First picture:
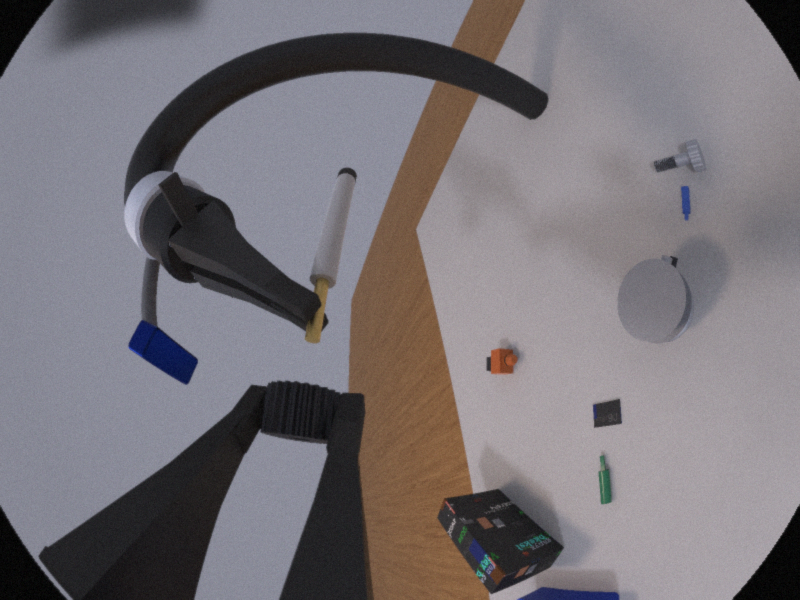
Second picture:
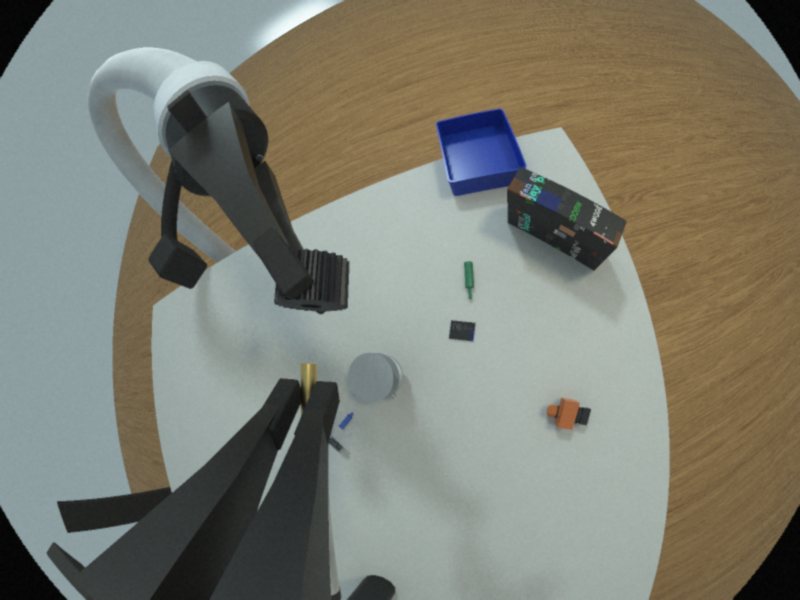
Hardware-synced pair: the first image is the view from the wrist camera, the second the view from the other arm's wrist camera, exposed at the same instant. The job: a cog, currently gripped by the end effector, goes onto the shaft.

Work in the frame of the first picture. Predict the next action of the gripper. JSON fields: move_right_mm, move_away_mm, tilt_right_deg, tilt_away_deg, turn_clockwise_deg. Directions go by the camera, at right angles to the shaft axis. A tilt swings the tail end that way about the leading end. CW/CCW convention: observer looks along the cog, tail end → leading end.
{"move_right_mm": 0.0, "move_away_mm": 0.0, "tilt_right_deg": 0, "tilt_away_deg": 0, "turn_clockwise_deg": 0}
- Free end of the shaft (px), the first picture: x=312, y=340
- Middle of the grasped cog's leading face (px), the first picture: x=305, y=392
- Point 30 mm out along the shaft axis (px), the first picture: x=303, y=405
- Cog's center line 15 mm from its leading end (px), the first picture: x=301, y=427
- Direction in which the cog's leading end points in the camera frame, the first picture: [0.00, -0.82, 0.58]
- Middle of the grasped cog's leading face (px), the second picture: x=310, y=306
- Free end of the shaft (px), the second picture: x=308, y=363
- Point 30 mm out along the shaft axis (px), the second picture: x=311, y=292
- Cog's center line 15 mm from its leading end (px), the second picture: x=313, y=272
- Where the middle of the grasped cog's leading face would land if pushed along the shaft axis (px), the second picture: x=308, y=363
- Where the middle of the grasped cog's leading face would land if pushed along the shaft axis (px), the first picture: x=312, y=340
